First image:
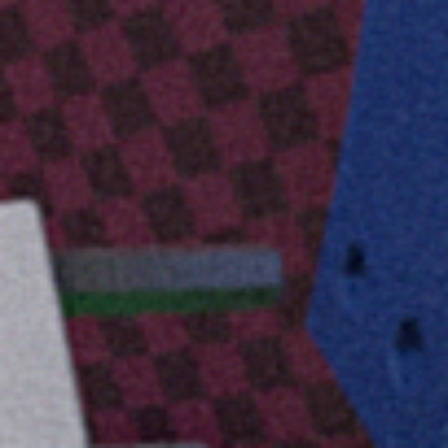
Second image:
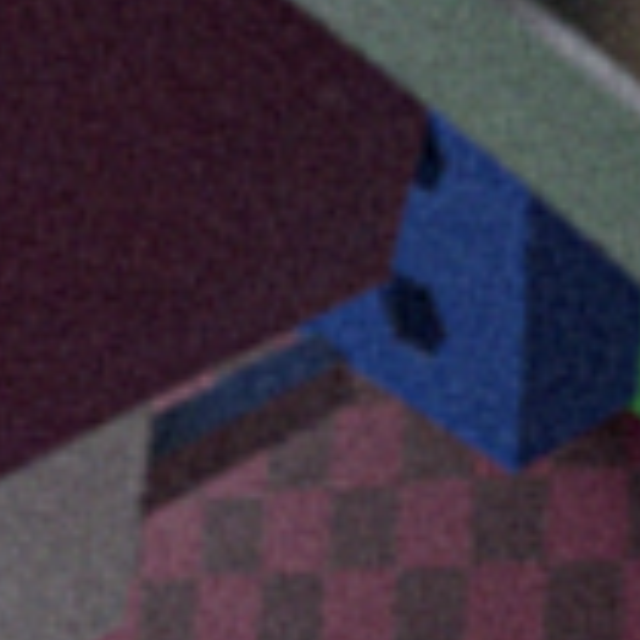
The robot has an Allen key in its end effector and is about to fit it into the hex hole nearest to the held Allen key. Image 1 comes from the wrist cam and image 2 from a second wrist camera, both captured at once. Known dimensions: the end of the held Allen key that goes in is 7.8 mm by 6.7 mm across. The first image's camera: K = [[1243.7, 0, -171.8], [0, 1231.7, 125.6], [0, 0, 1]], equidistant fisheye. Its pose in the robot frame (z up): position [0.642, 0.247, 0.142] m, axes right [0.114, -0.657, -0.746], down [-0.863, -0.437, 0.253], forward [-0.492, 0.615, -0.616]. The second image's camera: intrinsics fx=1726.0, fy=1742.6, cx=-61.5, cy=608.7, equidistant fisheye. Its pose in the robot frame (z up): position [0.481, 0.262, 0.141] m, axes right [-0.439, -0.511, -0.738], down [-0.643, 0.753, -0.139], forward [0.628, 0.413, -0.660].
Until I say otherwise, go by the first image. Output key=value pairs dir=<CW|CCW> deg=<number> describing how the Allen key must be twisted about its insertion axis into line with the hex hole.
dir=CCW deg=15

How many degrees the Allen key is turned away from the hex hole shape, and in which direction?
15° clockwise

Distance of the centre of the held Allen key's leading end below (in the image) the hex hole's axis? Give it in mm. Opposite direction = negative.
0

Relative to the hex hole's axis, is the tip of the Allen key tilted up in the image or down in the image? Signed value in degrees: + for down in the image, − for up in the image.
-1

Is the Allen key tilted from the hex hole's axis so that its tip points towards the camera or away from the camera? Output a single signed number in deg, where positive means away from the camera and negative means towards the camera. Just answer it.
1
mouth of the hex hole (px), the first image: [352, 276]
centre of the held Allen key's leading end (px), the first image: [274, 275]
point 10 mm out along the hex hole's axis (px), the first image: [273, 278]
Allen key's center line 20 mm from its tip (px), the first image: [104, 281]
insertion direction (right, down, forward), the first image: [1.00, 0.01, 0.00]
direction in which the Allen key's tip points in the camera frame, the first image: [1.00, -0.01, 0.02]
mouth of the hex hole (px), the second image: [412, 316]
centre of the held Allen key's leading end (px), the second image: [330, 369]
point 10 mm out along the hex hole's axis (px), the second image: [326, 363]
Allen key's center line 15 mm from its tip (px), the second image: [190, 443]
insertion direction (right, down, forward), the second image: [0.84, -0.46, 0.29]
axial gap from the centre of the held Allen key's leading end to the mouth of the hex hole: 10 mm
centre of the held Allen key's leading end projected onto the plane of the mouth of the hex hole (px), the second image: [412, 324]
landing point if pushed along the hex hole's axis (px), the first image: [350, 273]

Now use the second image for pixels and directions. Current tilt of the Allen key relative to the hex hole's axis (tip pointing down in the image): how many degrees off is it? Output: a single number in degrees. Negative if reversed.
1
